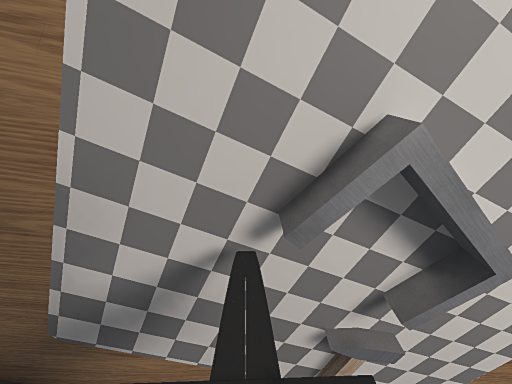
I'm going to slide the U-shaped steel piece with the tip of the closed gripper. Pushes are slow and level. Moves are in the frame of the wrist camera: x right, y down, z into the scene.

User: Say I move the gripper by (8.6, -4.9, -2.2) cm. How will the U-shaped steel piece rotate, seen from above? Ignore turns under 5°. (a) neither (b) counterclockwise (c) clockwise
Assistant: c
